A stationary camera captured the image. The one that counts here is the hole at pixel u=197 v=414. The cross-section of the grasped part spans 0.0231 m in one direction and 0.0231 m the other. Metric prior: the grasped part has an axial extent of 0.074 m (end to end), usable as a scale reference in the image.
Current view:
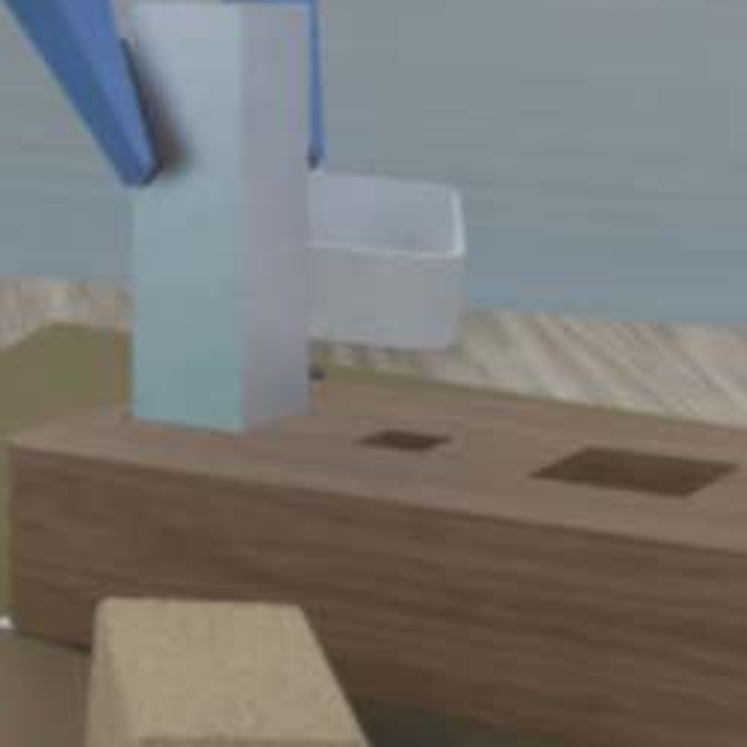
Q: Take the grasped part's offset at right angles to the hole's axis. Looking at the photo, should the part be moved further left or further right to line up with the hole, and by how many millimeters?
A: Further left, 4.8 mm
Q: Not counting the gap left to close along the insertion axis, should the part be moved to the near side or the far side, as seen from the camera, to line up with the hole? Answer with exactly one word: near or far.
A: far
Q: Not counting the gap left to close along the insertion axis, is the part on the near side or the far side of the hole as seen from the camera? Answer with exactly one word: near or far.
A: near
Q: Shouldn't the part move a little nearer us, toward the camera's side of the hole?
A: No
